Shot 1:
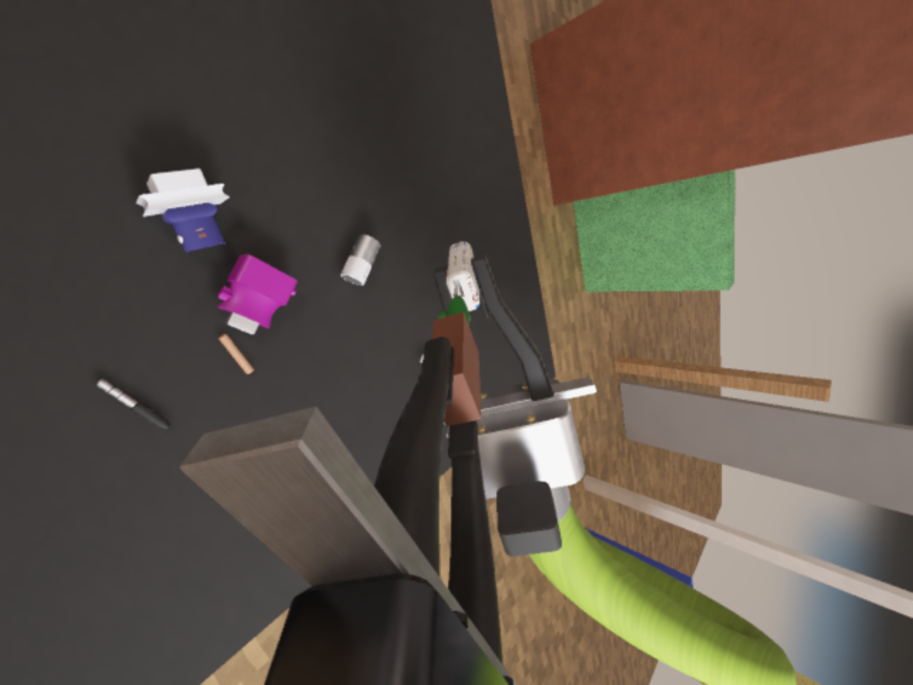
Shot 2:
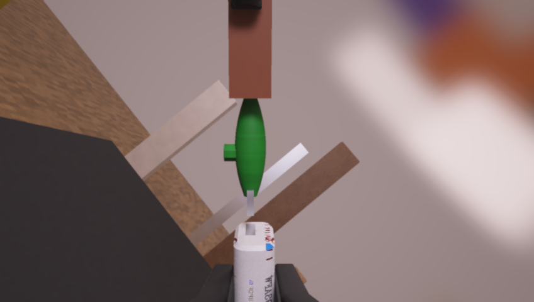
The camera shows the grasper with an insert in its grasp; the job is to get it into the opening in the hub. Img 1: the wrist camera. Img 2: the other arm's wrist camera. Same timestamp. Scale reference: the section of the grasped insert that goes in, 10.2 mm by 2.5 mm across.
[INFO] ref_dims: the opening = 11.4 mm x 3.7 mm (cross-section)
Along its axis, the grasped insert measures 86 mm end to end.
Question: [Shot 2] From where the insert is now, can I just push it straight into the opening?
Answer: Yes. It's lined up and straight, so slide it straight in.
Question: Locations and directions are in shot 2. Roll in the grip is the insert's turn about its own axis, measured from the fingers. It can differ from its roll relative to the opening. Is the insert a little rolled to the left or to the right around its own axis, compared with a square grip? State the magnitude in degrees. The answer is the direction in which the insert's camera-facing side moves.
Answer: 0°
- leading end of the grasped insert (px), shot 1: (458, 294)
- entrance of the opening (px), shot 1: (458, 288)
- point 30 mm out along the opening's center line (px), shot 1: (457, 315)
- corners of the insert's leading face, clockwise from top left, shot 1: (453, 287), (458, 286), (463, 301), (459, 302)
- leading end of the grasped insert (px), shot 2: (250, 211)
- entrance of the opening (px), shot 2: (250, 229)
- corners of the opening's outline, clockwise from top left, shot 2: (245, 224), (255, 224), (255, 235), (245, 235)
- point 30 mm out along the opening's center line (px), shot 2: (250, 151)
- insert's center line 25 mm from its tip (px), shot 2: (250, 146)
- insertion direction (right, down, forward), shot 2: [-0.01, 0.99, 0.15]
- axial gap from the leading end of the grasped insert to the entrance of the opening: 7.1 mm
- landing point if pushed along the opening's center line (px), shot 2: (250, 229)
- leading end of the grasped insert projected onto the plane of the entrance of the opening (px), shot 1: (458, 288)
